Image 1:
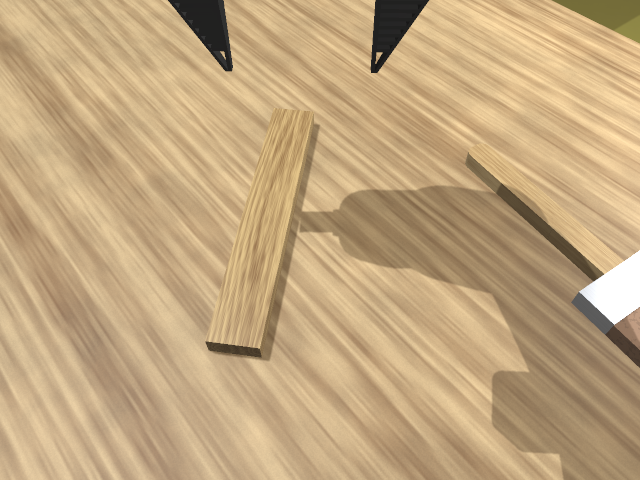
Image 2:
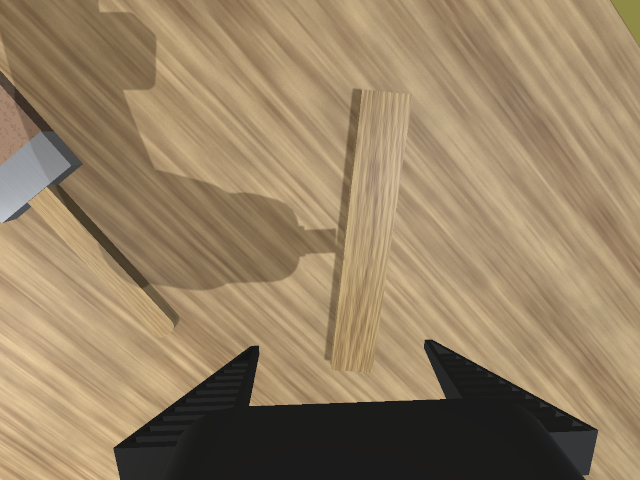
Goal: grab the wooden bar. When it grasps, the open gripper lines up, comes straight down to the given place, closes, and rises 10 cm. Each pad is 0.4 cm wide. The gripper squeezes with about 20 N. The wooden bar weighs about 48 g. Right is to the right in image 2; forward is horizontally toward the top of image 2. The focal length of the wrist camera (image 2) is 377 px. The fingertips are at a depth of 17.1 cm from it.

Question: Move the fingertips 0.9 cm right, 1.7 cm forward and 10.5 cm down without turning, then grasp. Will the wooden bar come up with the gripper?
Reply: Yes

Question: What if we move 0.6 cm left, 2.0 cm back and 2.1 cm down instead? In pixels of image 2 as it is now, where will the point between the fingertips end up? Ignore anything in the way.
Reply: (326, 359)

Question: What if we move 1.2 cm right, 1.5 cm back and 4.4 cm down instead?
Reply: (355, 327)

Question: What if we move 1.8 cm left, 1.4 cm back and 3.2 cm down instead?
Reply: (304, 336)

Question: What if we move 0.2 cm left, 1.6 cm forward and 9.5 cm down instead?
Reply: (328, 250)

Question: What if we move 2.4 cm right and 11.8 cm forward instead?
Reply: (411, 62)

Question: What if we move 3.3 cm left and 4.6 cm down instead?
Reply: (278, 302)

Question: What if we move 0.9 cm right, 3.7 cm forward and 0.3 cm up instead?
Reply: (364, 272)
